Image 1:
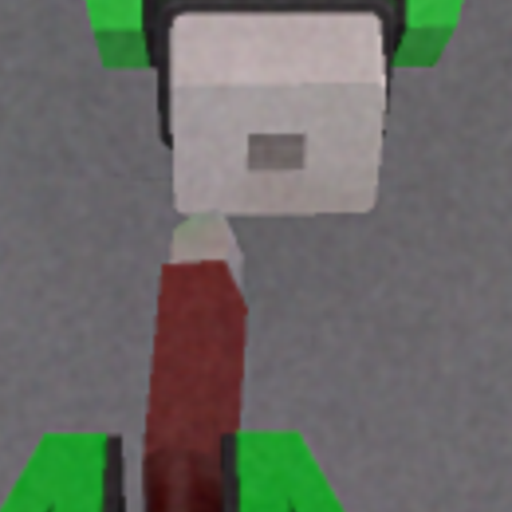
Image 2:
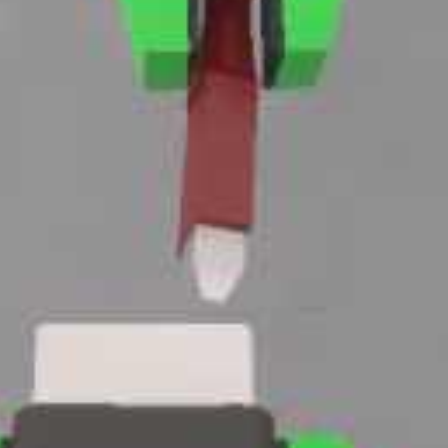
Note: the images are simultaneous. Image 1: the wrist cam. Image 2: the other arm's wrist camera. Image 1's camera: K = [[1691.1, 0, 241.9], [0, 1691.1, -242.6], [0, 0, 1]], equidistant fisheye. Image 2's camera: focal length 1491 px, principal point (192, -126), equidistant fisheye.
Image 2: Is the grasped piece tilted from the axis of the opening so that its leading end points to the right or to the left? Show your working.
Leading end at (210, 305)
30 mm back along its center line: (225, 55)
If it were straight, that would be at (205, 48)
The difference has a component of 19.9 px to the right
At about 9.83 px/mm, that's 19.9 / 9.83 = 2.0 mm
Its rear end leans asin(2.0 / 30) = 4° that way, so its leading end points to the left
Final answer: Left

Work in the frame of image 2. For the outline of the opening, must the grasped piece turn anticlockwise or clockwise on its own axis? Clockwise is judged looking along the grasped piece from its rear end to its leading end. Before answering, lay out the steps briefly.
Across its leading end, its midline runs from (199, 303) to (220, 307)
Matched to the opening, that would run from (199, 304) to (220, 305)
So it's rolled about 14° anticlockwise
Final answer: Clockwise

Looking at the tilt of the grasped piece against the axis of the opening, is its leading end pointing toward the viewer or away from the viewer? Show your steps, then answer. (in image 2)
Leading end at (210, 305)
30 mm back along its center line: (225, 55)
If it were straight, that would be at (205, 48)
The difference has a component of 6.5 px away from the viewer
At about 6.13 px/mm, that's 6.5 / 6.13 = 1.1 mm
Its rear end leans asin(1.1 / 30) = 2° that way, so its leading end points toward the viewer
Final answer: Toward

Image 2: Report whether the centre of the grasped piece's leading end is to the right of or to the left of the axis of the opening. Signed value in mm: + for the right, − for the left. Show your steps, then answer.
Leading end at (210, 305), opening at (145, 372)
Gap along the axis ≈ 6.8 mm
Pushed straight in, it lands at (211, 372)
Its miss has a component of 65.5 px to the right
Scale that way ≈ 11.56 px/mm
Offset = 65.5 / 11.56 = 5.7 mm
Final answer: 5.7
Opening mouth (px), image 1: (277, 152)
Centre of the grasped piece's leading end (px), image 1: (210, 216)
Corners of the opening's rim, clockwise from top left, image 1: (247, 133), (307, 132), (305, 170), (246, 170)
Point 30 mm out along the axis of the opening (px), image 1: (288, 460)
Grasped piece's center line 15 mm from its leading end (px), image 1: (198, 372)
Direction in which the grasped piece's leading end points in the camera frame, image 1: [0.05, -0.64, 0.77]
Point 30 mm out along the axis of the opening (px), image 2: (148, 101)
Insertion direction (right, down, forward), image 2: [0.01, 0.70, -0.72]
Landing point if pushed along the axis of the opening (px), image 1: (210, 152)

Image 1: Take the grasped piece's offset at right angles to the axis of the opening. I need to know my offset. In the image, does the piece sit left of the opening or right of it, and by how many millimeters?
Left of it, 5.7 mm

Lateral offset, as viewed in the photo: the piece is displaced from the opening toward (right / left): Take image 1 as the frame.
Left
